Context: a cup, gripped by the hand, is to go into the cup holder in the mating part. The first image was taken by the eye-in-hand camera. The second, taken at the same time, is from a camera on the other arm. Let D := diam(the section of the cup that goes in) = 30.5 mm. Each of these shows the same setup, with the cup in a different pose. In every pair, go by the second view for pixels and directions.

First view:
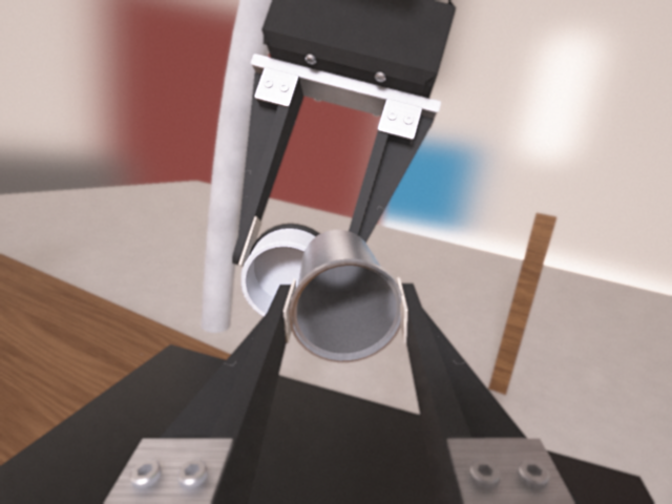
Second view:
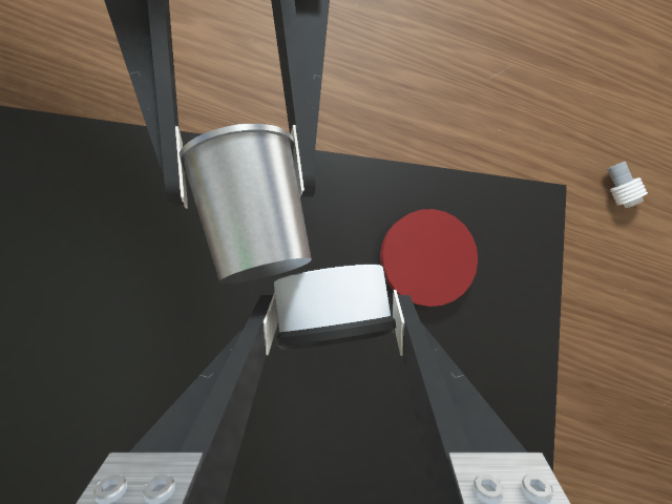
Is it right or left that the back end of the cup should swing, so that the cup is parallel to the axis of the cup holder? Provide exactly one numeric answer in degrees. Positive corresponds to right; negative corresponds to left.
7
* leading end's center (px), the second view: [266, 271]
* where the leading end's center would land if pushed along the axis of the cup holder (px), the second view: [267, 278]
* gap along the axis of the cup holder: 2 mm

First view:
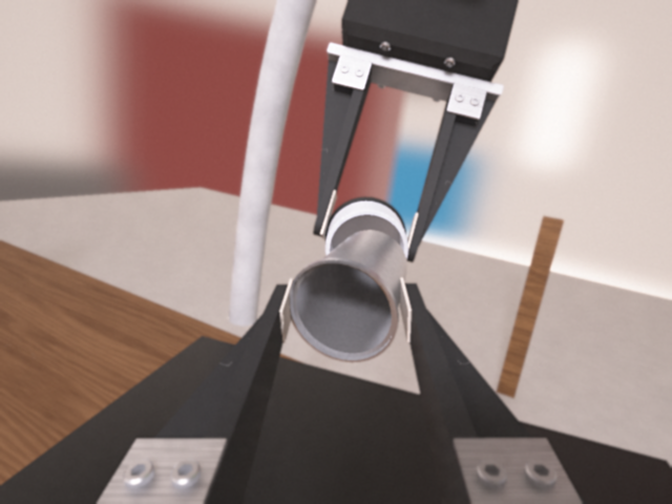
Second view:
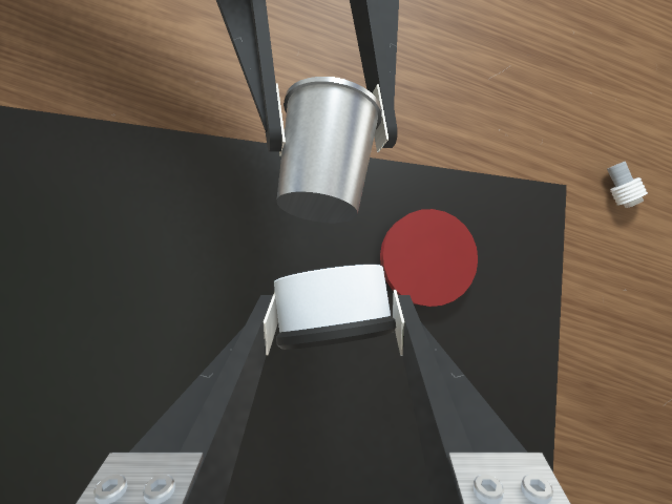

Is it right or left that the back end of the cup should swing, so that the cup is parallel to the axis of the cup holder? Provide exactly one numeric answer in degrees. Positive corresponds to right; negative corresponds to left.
-16

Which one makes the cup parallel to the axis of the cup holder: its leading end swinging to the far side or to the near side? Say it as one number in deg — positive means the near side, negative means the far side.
-6
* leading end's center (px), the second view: [317, 208]
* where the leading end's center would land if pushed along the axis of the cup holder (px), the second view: [326, 274]
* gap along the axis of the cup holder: 25 mm

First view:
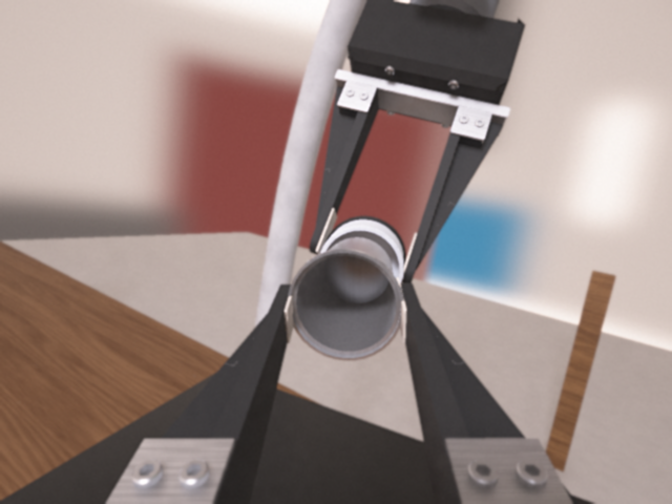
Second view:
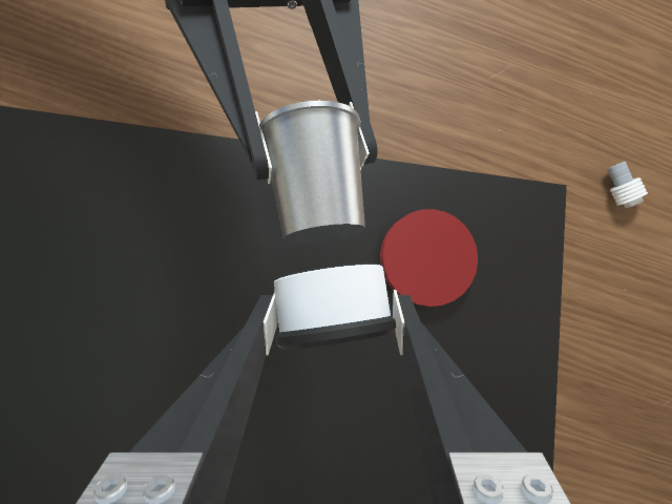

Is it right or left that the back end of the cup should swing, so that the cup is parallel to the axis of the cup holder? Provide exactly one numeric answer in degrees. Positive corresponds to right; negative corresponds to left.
0

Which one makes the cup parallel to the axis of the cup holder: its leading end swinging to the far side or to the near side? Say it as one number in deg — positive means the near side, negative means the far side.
0
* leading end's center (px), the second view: [324, 234]
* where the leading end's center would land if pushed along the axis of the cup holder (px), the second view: [330, 273]
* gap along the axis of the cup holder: 15 mm

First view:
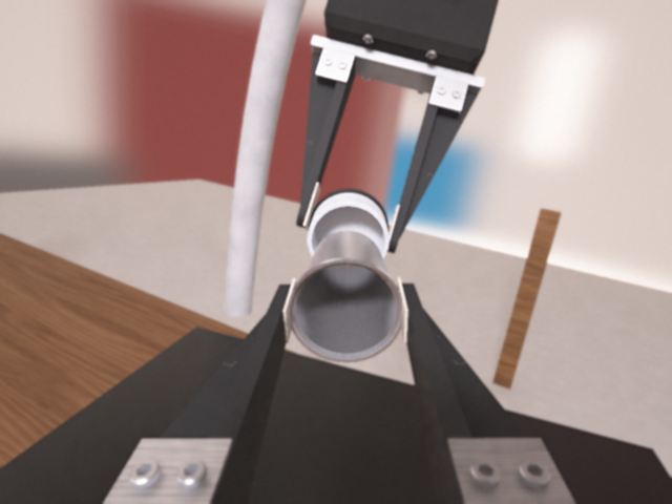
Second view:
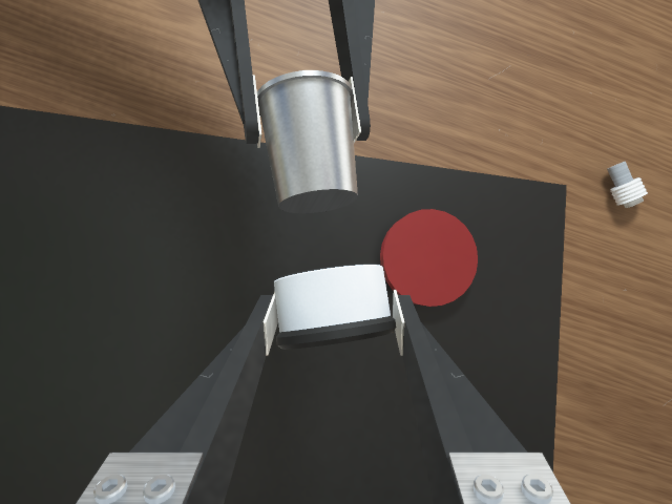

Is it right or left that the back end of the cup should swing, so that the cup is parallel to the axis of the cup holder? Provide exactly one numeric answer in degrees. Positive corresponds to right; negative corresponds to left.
0

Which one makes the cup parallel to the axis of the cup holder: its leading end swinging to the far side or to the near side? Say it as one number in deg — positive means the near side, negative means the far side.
0
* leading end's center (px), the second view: [318, 202]
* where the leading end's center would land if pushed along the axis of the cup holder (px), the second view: [328, 274]
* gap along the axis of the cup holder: 28 mm
